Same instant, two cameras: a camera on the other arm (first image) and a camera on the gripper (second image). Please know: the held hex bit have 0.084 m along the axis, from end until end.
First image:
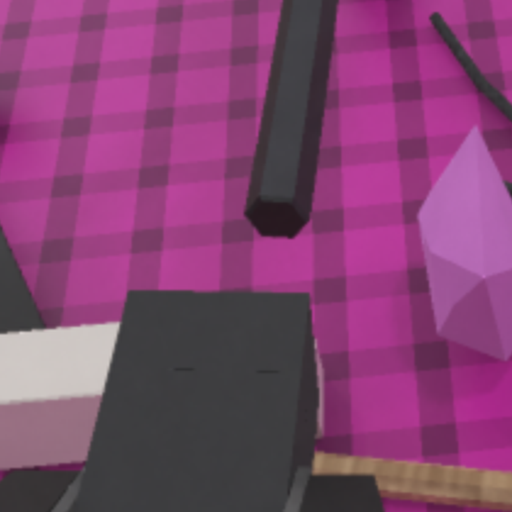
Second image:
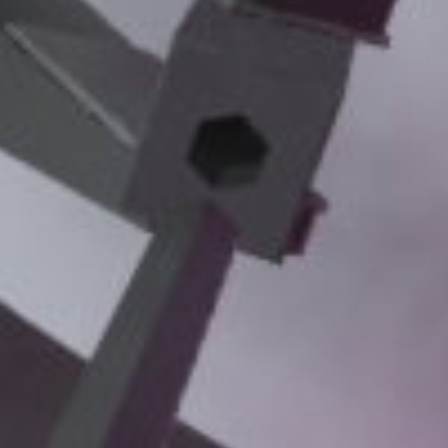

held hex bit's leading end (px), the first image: [276, 220]
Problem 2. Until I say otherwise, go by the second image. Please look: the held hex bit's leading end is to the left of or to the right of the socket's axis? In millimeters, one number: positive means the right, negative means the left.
-0.6
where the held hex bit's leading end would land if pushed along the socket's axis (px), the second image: [220, 182]
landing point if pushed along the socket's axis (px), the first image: [258, 344]
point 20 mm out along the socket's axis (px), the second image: [192, 238]
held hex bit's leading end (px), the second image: [198, 236]
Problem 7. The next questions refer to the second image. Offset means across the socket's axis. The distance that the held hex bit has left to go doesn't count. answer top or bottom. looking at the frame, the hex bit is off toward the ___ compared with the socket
bottom
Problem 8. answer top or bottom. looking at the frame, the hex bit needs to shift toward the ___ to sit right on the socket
top
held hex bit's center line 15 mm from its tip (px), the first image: [295, 95]
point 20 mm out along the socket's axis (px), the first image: [260, 152]
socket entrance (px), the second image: [227, 152]
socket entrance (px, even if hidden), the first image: [229, 342]
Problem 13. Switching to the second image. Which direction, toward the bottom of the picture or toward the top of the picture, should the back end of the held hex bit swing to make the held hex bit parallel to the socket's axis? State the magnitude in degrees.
0°
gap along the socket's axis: 12.4 mm
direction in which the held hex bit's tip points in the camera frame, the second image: [-0.03, -0.25, 0.97]
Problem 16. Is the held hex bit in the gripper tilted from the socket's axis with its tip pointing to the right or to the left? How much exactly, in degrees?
1° right
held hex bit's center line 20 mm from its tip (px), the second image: [151, 348]
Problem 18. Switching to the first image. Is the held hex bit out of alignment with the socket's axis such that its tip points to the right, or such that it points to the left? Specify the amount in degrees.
0°
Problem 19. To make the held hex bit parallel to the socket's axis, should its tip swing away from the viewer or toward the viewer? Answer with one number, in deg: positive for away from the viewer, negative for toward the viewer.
0
